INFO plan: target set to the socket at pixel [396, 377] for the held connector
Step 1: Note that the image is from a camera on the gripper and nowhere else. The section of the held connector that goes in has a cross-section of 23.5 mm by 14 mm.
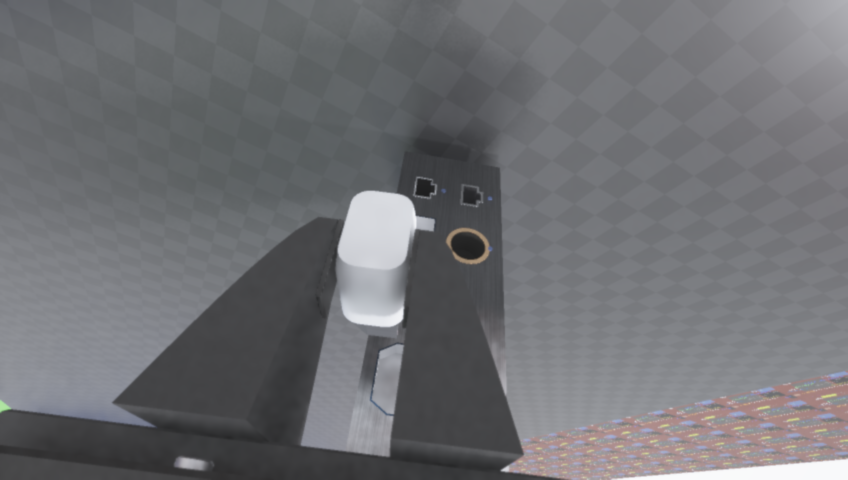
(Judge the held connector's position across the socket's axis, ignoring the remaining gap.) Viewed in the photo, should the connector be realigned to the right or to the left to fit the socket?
Right
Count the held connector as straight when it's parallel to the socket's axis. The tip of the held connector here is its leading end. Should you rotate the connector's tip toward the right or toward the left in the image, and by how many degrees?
Toward the left, 3°
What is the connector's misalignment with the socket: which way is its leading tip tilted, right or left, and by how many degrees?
Right, 3 degrees
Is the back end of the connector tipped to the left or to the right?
left
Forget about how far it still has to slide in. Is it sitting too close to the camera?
No
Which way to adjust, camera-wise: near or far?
Near.
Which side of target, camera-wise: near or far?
Far.
